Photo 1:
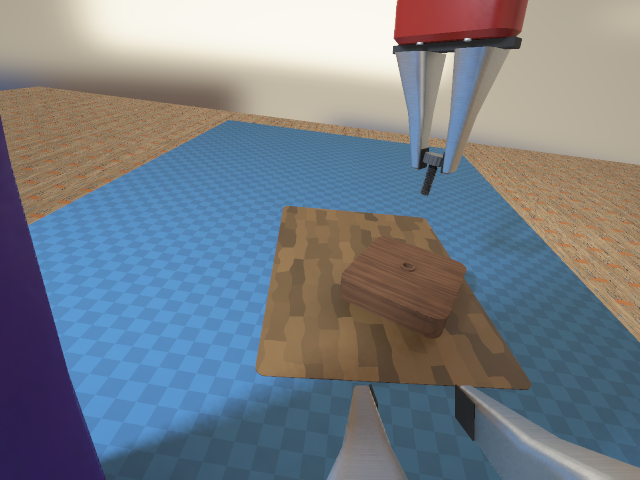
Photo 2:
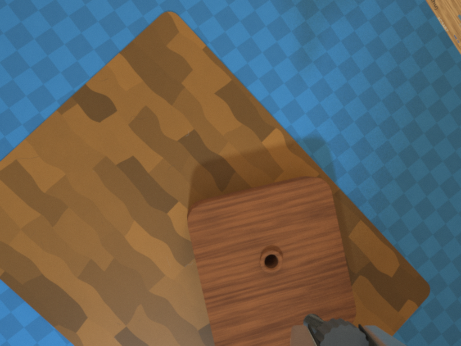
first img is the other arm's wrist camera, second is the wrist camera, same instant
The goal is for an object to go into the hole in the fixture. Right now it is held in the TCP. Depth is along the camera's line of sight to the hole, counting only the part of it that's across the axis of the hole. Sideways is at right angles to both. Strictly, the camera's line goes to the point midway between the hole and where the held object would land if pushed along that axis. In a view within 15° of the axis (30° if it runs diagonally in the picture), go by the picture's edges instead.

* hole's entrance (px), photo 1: [408, 265]
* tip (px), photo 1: [424, 194]
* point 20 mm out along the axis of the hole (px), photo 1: [413, 247]
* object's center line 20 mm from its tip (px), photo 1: [431, 171]
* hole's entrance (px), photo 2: [271, 261]
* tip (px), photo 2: [311, 322]
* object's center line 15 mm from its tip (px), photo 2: [324, 334]
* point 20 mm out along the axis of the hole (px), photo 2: [279, 270]
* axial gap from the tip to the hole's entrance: 75 mm
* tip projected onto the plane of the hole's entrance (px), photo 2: [270, 272]
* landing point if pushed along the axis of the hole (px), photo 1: [404, 267]
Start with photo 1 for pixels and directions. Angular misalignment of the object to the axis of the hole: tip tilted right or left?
left
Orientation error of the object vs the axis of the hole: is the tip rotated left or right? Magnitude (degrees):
3 degrees left
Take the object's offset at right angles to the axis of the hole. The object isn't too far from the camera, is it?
No, it isn't.
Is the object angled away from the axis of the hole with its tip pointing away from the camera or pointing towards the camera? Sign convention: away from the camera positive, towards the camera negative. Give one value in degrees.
-6
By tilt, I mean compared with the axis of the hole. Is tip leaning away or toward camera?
toward
